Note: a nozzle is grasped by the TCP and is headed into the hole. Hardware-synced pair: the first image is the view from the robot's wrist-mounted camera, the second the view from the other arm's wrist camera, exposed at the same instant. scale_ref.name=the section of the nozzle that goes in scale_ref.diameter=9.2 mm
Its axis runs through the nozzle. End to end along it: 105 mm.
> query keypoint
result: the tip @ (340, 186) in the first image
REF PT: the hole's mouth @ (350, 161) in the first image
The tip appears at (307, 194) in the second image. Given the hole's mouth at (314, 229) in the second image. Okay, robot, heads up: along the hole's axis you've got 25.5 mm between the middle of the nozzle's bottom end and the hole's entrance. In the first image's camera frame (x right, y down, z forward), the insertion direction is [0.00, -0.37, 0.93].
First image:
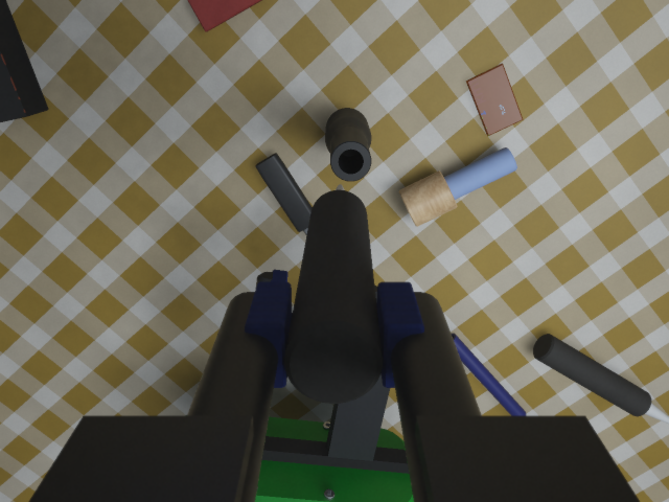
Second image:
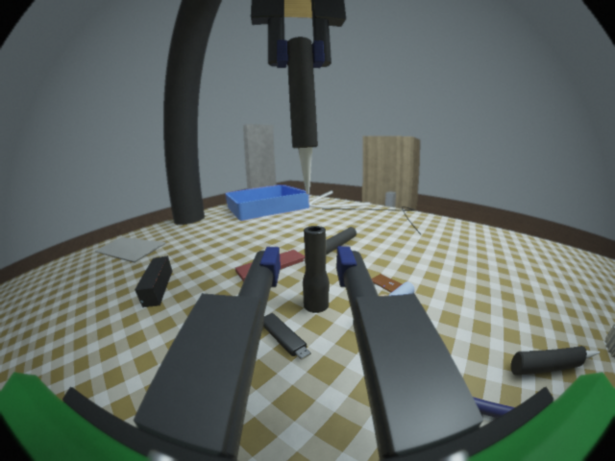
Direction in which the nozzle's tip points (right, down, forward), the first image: [0.02, -0.37, 0.93]
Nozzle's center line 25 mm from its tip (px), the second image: (305, 155)
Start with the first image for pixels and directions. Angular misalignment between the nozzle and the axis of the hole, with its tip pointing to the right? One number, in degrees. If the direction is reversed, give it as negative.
1.2
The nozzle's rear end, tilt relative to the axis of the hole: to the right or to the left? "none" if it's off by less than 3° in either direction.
none
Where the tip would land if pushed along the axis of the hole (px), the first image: (339, 168)
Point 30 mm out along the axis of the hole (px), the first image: (353, 183)
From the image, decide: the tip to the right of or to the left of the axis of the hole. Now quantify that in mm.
4 mm left
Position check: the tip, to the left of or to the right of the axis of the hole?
Left
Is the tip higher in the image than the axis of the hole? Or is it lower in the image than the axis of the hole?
Lower
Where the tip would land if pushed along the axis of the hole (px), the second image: (309, 230)
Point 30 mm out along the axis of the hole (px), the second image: (313, 186)
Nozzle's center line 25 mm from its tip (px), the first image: (339, 210)
